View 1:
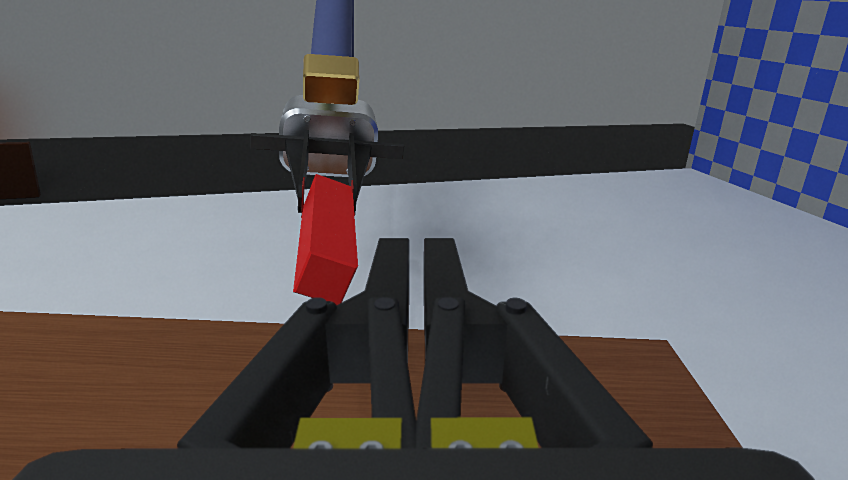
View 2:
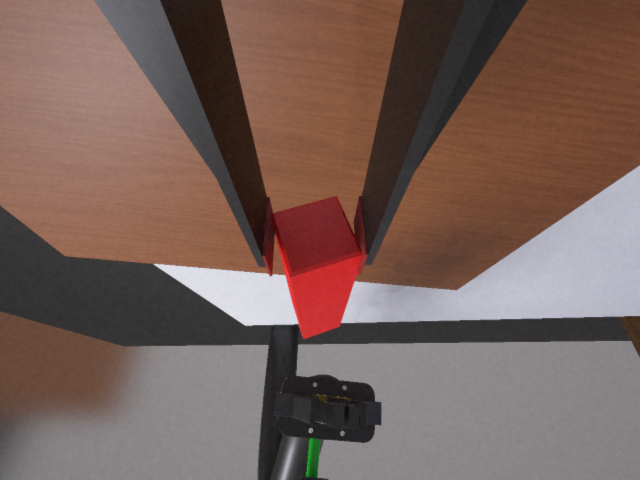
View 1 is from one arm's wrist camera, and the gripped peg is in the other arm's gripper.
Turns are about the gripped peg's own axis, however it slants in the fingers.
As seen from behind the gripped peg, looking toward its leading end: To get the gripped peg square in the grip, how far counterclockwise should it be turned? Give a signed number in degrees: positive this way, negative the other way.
-17.8

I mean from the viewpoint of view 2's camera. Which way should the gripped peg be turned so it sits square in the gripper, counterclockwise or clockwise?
Clockwise

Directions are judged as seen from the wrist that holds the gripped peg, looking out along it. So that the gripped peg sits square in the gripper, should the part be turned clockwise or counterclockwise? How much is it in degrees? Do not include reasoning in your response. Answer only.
Clockwise, 17.8°

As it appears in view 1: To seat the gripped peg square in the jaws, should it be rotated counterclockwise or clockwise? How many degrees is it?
Counterclockwise, 17.8°
